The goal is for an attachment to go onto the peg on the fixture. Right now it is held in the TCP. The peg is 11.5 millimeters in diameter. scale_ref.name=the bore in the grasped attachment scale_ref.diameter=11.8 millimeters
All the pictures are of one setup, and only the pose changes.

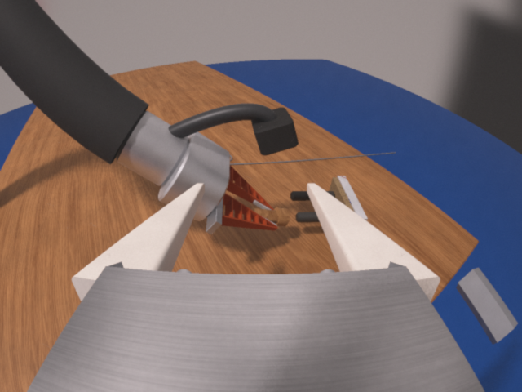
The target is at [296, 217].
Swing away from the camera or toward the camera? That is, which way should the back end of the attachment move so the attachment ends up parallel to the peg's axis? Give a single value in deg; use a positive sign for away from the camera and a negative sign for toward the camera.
19
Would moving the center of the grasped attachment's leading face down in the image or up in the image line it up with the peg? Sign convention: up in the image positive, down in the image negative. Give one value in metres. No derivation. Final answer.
-0.0001
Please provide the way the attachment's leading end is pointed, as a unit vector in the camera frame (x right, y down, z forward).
[0.92, 0.14, 0.38]
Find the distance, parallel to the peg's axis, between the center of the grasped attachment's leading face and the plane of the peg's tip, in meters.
0.0135 m

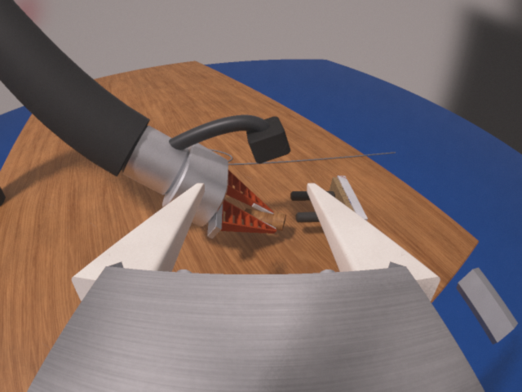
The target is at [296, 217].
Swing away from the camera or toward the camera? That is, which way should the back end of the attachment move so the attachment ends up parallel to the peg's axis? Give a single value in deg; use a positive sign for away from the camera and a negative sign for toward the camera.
-15
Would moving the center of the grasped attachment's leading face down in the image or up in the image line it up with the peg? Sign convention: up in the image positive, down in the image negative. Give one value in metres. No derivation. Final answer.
0.0054
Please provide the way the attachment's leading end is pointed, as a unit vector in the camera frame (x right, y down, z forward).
[0.96, 0.22, -0.20]
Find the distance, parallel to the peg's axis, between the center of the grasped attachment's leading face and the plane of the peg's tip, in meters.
0.0136 m

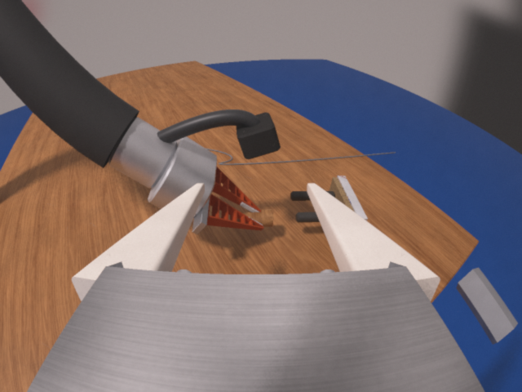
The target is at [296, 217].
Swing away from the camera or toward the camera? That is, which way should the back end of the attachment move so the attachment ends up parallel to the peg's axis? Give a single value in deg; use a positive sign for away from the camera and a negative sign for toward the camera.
0
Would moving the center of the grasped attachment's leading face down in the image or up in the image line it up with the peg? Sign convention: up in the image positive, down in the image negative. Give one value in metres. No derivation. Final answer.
0.0000
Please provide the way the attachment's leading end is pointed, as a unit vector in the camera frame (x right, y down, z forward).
[1.00, 0.00, 0.08]
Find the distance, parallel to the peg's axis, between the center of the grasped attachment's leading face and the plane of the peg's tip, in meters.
0.0269 m

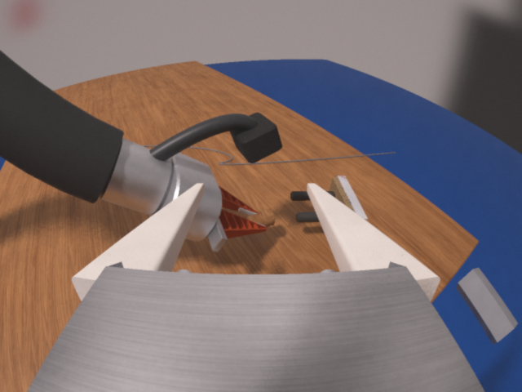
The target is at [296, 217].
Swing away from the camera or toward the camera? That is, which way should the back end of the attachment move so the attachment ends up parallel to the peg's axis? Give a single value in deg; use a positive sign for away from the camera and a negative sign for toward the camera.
12
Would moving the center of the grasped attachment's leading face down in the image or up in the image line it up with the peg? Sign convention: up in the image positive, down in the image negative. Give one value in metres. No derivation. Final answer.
-0.0014
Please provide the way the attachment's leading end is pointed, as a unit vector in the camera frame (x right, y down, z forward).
[0.93, -0.20, 0.30]
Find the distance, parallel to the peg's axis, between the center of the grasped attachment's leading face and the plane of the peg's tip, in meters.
0.0279 m

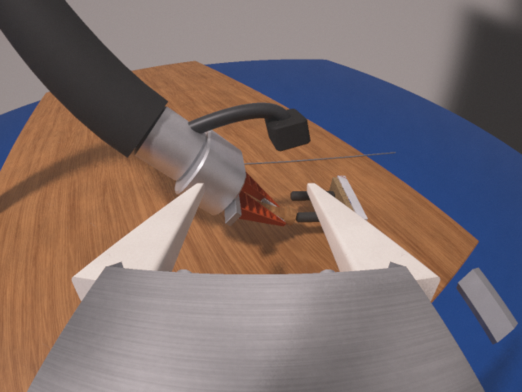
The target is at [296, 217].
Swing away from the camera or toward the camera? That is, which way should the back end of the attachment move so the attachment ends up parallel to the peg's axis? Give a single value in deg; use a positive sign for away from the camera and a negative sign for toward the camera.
8
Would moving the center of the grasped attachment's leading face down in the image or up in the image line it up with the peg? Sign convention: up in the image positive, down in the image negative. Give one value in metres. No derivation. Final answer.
-0.0003
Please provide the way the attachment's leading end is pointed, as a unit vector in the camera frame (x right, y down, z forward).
[0.94, 0.30, 0.18]
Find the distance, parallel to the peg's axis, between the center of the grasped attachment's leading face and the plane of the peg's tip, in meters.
0.0034 m

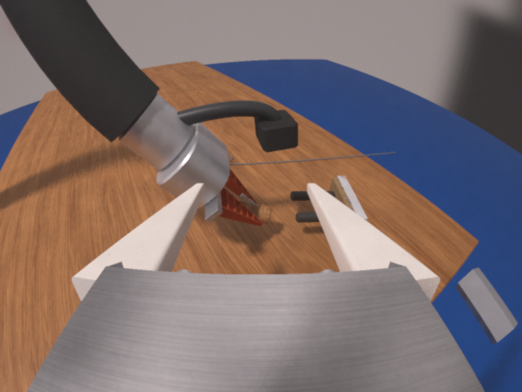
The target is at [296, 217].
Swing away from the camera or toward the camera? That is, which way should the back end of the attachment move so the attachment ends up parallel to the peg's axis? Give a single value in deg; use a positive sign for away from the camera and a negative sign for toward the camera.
-9
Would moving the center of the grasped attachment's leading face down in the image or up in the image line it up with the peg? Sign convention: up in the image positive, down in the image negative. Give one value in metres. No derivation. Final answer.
-0.0023
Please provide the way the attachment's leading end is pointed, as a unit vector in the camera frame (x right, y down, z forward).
[0.95, 0.29, -0.10]
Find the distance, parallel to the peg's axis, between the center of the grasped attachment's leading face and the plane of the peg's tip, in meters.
0.0292 m

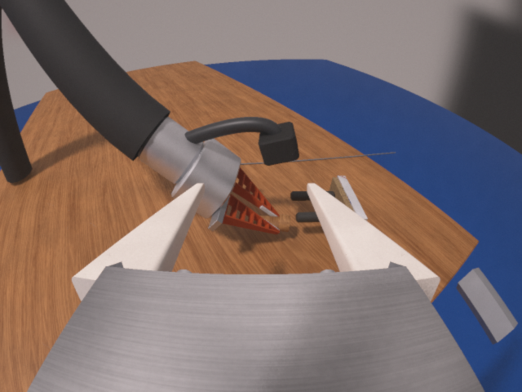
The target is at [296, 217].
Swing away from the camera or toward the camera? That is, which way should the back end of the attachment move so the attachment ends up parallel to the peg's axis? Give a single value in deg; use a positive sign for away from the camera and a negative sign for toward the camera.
-7
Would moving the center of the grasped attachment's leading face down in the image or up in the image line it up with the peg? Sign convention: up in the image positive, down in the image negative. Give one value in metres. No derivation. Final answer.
0.0066
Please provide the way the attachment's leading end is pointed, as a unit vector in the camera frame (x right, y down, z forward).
[0.99, 0.10, -0.05]
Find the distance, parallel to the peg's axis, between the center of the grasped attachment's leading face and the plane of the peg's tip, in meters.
0.0067 m

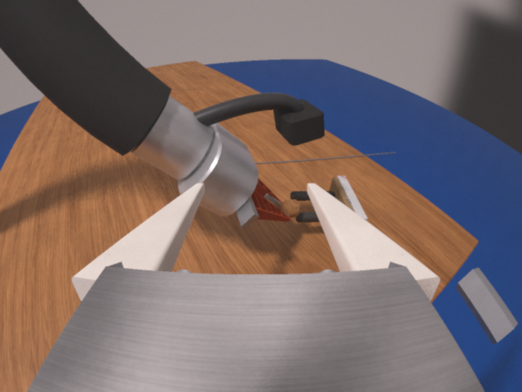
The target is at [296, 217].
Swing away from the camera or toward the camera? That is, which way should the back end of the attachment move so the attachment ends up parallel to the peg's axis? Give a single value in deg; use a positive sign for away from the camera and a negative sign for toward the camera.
13
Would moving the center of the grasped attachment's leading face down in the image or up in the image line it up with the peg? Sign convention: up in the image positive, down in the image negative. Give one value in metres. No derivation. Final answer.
-0.0099
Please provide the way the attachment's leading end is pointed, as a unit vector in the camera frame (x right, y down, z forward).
[0.95, -0.04, 0.30]
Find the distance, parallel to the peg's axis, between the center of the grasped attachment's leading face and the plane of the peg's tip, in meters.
0.0031 m
